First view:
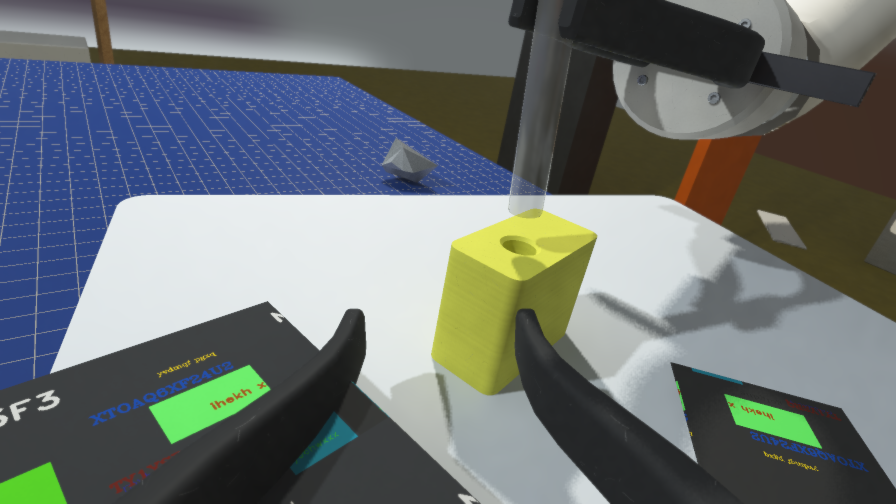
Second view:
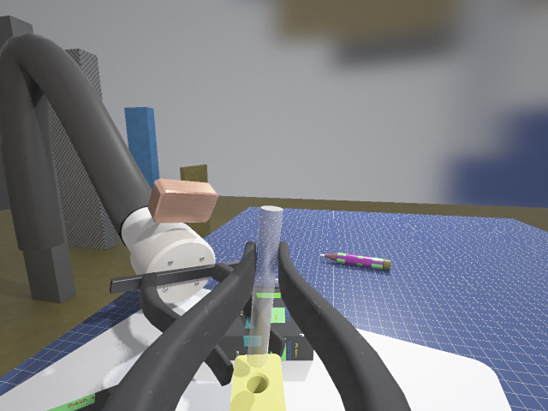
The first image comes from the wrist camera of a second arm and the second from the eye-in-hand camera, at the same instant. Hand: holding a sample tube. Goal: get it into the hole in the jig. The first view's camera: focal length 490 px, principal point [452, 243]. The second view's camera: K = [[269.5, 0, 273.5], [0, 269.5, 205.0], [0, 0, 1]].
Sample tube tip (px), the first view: [524, 212]
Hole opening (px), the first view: [520, 245]
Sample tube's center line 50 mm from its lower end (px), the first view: [551, 46]
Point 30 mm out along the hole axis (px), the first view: [542, 160]
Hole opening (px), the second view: [256, 382]
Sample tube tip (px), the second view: [256, 360]
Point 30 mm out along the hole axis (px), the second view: [256, 336]
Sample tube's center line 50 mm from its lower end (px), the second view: [264, 280]
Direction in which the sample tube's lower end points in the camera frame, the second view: [-0.10, 0.97, 0.21]
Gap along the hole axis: 12 mm
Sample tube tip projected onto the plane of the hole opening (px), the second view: [257, 379]
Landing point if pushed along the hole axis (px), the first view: [516, 246]

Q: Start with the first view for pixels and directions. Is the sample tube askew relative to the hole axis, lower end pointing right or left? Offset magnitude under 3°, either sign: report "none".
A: Right

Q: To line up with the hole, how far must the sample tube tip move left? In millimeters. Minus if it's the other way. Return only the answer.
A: -1

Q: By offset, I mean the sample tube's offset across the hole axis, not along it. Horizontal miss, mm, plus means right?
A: -1 mm

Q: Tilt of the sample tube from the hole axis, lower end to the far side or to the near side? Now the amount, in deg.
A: Near side, 3°

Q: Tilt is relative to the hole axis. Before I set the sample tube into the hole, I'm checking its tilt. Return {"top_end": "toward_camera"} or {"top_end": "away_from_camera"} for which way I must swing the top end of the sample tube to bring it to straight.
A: {"top_end": "toward_camera"}

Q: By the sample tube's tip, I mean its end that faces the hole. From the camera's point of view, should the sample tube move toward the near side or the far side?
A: Toward the far side.

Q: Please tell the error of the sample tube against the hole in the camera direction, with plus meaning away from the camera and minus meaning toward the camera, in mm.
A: -2 mm

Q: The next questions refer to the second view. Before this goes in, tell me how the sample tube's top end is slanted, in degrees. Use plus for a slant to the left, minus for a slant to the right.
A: -6°

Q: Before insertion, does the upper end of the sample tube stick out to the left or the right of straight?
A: right
